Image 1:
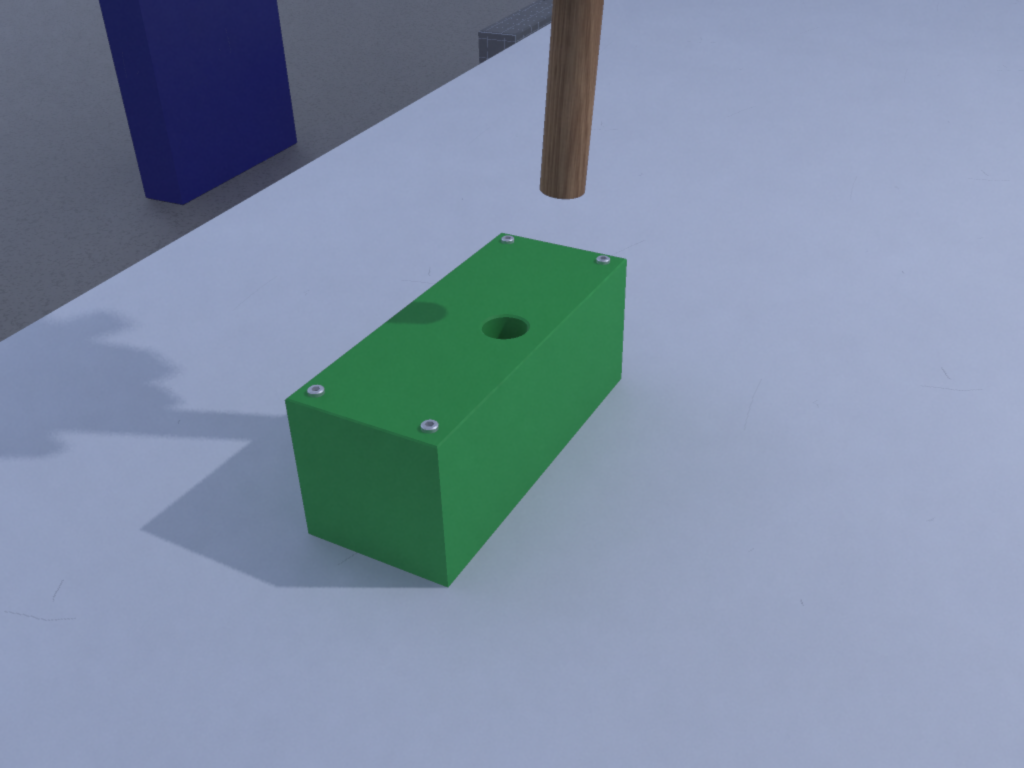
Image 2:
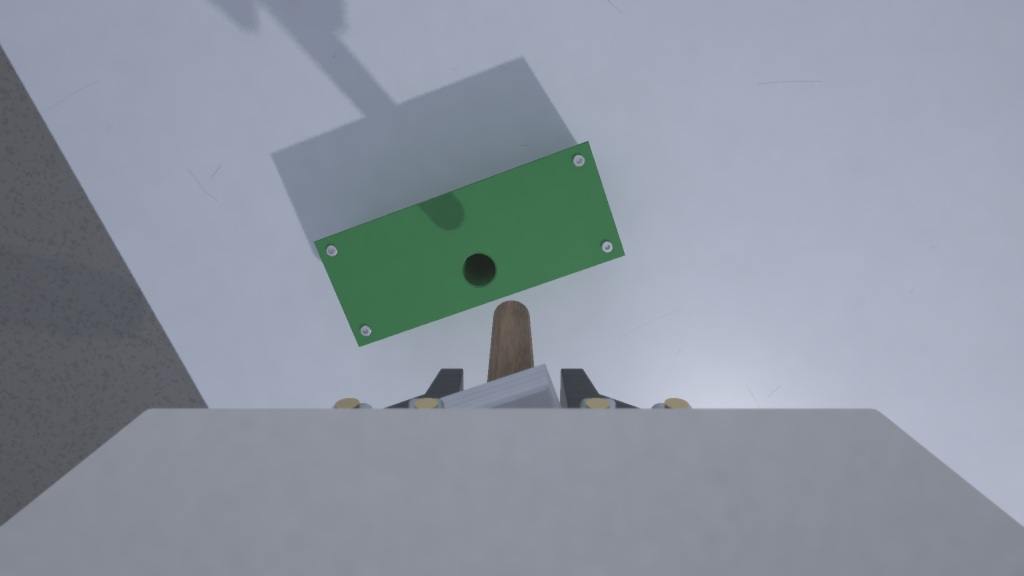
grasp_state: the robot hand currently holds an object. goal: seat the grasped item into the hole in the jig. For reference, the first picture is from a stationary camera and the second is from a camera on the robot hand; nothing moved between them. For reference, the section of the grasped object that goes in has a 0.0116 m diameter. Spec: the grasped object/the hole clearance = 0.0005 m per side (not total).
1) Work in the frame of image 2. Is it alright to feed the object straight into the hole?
Not yet. Swing the object's tail end 4 deg toward the top of the picture, pivoting on its leading end. Shift the object 13.4 mm to the left and 8.2 mm toward the top of the picture. Then guide it straight in.
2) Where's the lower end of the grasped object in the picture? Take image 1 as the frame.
(562, 189)
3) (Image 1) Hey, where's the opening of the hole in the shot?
(504, 326)
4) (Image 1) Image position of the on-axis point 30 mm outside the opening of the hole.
(501, 223)
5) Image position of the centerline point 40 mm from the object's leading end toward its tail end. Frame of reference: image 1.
(576, 26)
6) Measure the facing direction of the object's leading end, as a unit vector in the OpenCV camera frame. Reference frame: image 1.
[-0.05, 0.81, 0.58]
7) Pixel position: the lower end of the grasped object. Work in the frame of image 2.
(511, 317)
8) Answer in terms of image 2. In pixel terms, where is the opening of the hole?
(478, 270)
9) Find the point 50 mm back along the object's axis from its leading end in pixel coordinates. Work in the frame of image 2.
(511, 389)
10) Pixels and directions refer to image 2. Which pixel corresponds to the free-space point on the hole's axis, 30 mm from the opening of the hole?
(471, 286)
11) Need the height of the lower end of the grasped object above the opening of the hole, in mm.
37.8 mm
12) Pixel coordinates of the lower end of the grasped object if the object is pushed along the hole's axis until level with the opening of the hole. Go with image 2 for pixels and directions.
(514, 291)
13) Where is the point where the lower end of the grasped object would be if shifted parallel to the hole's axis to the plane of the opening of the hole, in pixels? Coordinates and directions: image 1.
(561, 320)
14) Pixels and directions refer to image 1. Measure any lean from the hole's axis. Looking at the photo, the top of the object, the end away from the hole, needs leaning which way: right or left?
left
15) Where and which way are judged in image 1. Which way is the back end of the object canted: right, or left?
It's canted right.
